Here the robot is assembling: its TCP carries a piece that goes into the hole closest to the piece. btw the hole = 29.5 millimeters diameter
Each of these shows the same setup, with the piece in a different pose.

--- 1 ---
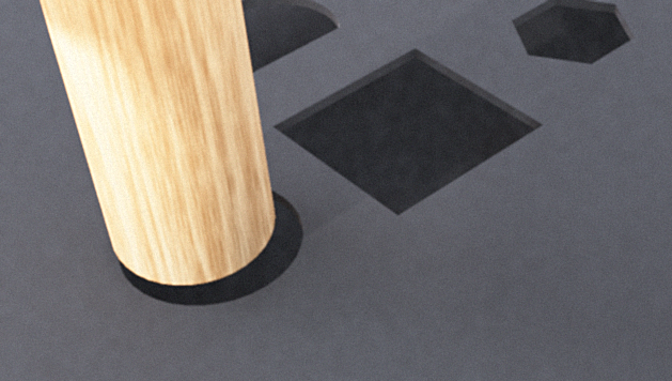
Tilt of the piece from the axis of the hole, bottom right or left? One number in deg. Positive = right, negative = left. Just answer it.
0

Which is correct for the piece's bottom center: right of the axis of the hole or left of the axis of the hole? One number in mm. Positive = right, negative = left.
-2

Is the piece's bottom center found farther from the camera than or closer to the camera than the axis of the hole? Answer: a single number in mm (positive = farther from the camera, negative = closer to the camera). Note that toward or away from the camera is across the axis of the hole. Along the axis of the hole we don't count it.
2

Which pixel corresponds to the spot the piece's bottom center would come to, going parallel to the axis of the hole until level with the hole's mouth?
(196, 237)

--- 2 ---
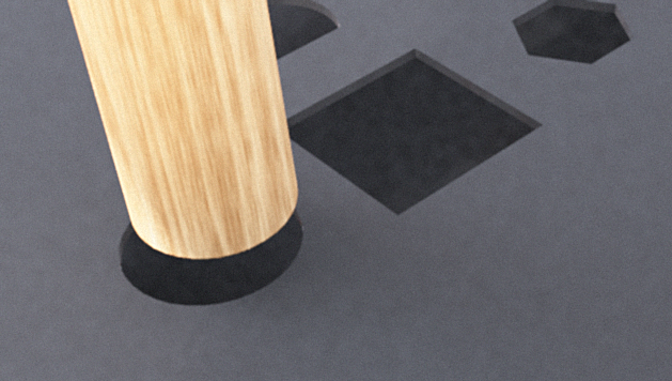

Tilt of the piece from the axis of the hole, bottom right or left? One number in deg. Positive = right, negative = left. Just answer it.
1

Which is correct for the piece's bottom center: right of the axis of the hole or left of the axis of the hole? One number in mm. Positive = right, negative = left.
2

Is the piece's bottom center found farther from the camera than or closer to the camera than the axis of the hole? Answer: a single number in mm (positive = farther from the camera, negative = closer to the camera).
-1

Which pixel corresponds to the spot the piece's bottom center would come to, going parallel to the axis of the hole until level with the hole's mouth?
(223, 242)

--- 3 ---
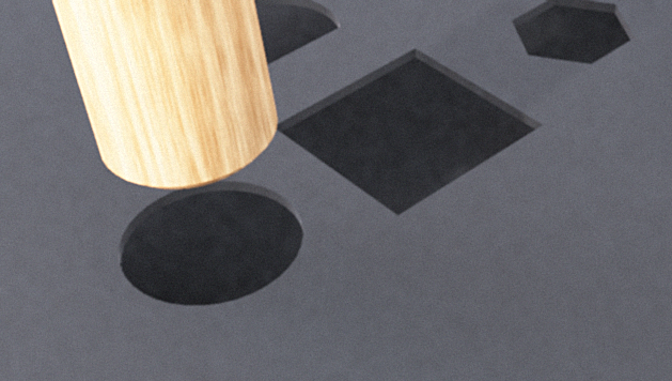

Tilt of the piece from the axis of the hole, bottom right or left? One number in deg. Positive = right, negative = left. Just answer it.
2

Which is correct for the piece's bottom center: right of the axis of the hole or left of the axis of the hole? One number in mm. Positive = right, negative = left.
0

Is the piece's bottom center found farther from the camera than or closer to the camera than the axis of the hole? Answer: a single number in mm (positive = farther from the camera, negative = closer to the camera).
-4

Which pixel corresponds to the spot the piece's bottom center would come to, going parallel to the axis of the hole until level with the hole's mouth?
(216, 255)

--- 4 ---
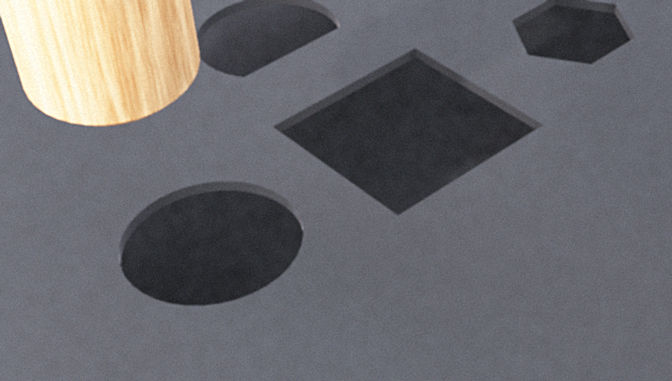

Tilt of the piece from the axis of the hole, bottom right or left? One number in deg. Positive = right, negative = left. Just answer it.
-1

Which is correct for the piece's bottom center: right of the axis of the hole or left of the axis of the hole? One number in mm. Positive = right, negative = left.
-9

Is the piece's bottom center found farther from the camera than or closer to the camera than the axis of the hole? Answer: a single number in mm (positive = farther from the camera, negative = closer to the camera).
9

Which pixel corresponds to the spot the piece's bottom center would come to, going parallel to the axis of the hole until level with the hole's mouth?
(150, 218)
